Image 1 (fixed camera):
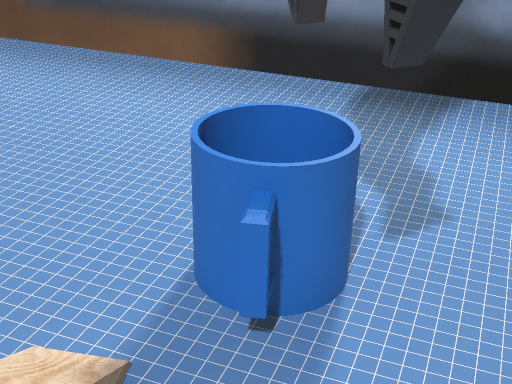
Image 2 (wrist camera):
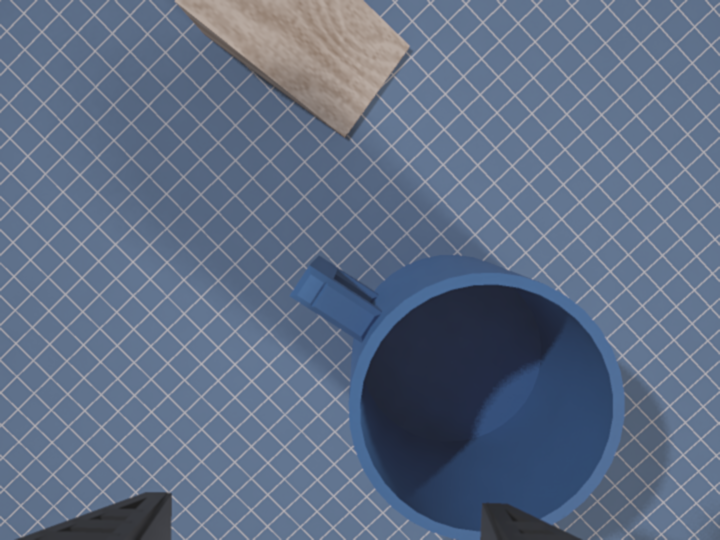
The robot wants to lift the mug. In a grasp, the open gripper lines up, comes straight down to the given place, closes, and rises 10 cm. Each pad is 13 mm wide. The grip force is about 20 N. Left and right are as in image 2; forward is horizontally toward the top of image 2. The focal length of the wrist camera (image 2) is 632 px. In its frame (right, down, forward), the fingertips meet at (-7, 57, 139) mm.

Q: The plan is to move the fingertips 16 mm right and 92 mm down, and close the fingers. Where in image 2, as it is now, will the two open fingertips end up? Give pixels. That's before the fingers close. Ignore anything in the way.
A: (290, 399) and (476, 405)

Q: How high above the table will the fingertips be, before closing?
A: 44 mm

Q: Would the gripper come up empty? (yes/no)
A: no
